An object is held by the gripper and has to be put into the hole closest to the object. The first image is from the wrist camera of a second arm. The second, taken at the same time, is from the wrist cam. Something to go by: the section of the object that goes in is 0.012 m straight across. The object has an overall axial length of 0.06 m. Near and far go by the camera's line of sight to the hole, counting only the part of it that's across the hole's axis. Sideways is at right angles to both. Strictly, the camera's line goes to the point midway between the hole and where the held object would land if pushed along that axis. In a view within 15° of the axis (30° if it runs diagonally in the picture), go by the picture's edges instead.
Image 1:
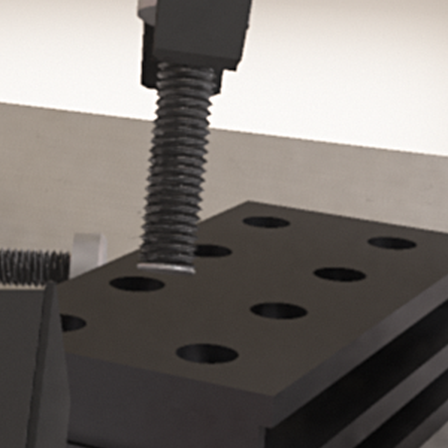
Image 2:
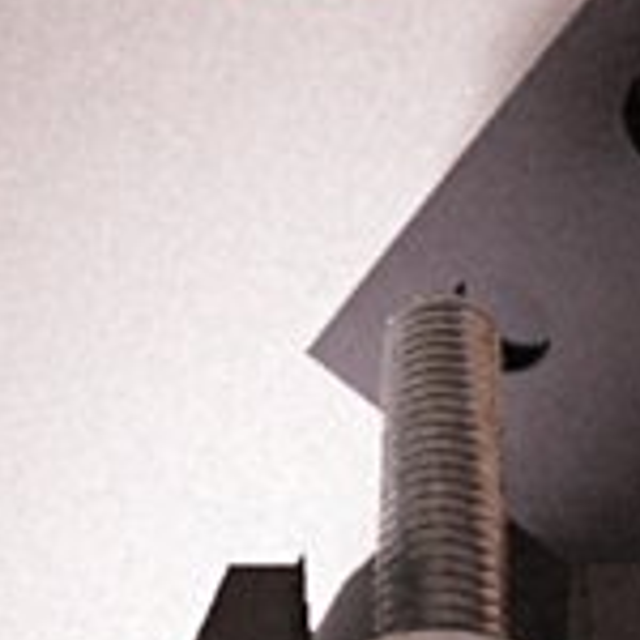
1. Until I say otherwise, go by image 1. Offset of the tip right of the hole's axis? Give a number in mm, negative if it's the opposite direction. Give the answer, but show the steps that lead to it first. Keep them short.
Tip at (165,271), hole at (207,353)
Gap along the axis ≈ 17.1 mm
Pushed straight in, it lands at (162,353)
Its miss has a component of 44.7 px left
Scale that way ≈ 4.97 px/mm
Offset = 44.7 / 4.97 = 9.0 mm
Final answer: -9.0
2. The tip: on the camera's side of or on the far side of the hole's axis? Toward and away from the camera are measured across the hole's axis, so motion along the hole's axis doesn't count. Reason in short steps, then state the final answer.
Image 1: tip at (165,271), hole at (207,353)
Image 2: tip at (442,334), hole at (497,324)
Let g be the gap along the axis, d the offset away from image 1's camera, and s the offset to the right in image 1
s ≈ -9.0 mm
In image 1 it looks 15.7 mm out along the axis: 0.95 g + 0.32 d = 15.7
In image 2 it looks -4.2 mm across the axis (right is positive): 0.94 d + 0.34 s = -4.2
Solving: g = 16.9 mm, d = -1.2 mm
Final answer: Camera's side
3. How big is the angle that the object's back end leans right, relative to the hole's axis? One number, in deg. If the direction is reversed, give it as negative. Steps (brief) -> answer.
Tip at (165,271)
30 mm back along its center line: (182,122)
If it were straight, that would be at (171,121)
The difference has a component of 9.6 px right
At about 5.13 px/mm, that's 9.6 / 5.13 = 1.9 mm
Its back end leans asin(1.9 / 30) = 4° that way, so its tip points left
Final answer: +4
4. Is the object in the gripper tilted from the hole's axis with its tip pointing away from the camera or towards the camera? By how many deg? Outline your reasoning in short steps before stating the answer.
If it were straight, the object would be seen about 74° from end-on
It's seen about 95° from end-on
Its back end leans 95 - 74 = 21° away from the camera, so its tip points towards the camera
Final answer: Towards, 21 degrees
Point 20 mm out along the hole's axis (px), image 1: (211,257)
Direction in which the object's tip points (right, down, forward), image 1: [-0.11, 0.99, -0.06]
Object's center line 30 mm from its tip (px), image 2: (440,543)
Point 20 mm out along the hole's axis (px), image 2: (433,421)
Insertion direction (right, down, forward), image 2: [0.37, -0.63, 0.68]
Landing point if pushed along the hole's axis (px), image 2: (497,256)
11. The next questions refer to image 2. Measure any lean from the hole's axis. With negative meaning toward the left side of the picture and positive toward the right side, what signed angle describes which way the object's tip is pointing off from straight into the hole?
-21°
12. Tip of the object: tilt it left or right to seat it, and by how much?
Right by 21°
